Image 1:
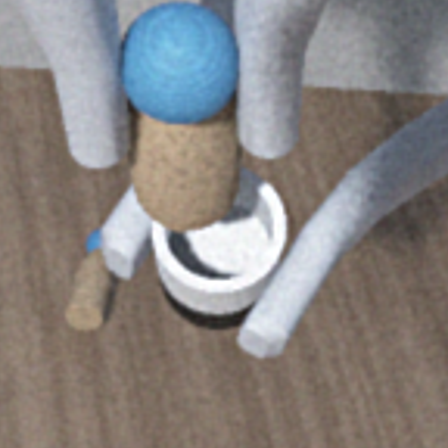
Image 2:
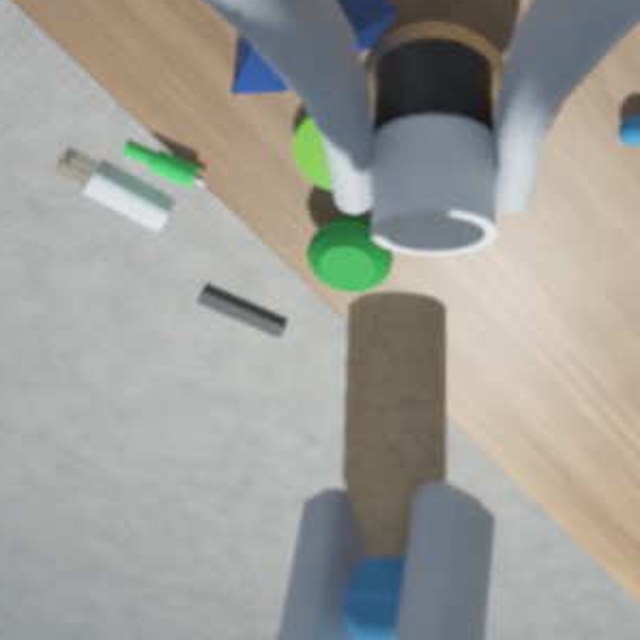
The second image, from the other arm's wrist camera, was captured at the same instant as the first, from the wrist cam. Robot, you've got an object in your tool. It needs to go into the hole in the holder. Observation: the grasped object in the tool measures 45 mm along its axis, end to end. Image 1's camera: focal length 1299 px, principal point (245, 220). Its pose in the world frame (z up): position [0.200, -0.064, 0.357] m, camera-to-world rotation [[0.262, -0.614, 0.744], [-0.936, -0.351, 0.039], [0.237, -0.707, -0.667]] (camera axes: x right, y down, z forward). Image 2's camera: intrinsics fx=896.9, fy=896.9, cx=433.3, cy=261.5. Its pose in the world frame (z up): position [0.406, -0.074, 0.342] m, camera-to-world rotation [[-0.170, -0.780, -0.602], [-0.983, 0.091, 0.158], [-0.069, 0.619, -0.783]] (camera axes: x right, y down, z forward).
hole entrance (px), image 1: (218, 226)
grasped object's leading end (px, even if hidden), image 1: (186, 181)
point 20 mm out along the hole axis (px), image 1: (219, 182)
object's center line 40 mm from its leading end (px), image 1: (179, 60)
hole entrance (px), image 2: (433, 234)
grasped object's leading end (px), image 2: (397, 304)
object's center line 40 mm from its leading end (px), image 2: (392, 609)
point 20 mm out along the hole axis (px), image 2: (433, 370)
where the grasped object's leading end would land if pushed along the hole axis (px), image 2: (398, 233)
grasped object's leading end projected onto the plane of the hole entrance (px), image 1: (188, 205)
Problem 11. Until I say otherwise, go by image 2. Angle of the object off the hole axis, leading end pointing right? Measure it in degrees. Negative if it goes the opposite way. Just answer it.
0.0
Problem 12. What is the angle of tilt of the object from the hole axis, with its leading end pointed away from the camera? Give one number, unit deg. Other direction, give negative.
0.0
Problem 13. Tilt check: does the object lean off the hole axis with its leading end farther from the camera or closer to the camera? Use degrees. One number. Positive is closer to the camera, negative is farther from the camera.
0.0
